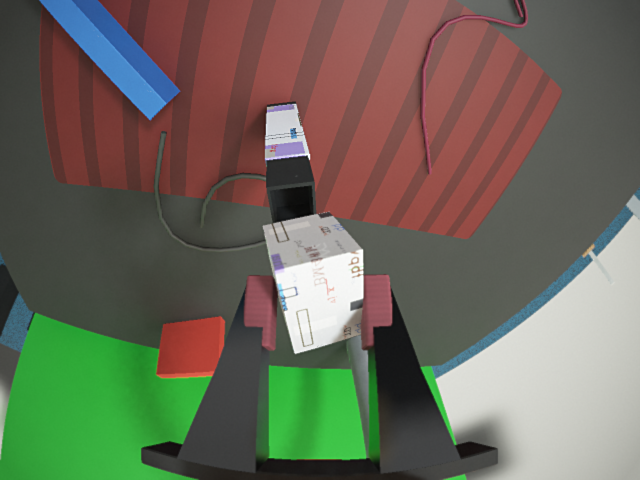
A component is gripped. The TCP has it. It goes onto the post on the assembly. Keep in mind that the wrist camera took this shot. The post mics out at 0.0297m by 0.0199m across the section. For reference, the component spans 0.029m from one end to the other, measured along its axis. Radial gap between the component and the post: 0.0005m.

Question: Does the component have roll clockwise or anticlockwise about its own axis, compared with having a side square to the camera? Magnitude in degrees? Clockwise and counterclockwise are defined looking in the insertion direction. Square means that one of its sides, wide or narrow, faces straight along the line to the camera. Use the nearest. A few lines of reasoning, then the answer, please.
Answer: Across its leading end, its midline runs from (271, 266) to (332, 251)
Square to the camera, that would run from (273, 272) to (331, 245)
So it's rolled about 14° clockwise
=> 14° clockwise
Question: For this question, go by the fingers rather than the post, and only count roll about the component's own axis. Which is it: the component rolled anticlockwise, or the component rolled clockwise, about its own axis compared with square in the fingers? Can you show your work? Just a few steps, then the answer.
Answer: Across its leading end, its midline runs from (271, 266) to (332, 251)
Square in the fingers, that would run from (270, 263) to (332, 253)
So it's rolled about 5° anticlockwise
=> anticlockwise
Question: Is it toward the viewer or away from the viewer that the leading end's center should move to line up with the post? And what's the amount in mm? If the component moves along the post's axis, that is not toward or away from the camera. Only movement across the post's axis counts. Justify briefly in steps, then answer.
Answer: Leading end at (302, 258), post at (293, 212)
Gap along the axis ≈ 24.8 mm
Pushed straight on, it lands at (296, 217)
Its miss has a component of 5.2 px away from the viewer
Scale that way ≈ 1.75 px/mm
Offset = 5.2 / 1.75 = 3.0 mm
=> 3.0 mm toward
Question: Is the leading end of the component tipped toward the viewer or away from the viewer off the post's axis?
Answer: away
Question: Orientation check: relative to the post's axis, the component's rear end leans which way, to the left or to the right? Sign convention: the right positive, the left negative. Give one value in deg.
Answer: 9
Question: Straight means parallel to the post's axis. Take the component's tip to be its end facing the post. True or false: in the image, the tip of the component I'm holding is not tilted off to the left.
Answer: False
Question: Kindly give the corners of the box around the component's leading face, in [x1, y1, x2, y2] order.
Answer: [262, 211, 335, 300]
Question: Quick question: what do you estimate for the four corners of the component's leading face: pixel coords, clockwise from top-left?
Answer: (262, 225), (328, 211), (335, 285), (279, 300)
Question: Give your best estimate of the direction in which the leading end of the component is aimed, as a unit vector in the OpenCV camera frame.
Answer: [-0.29, -0.44, 0.85]
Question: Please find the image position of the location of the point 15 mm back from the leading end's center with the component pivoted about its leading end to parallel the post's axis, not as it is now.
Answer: (306, 290)
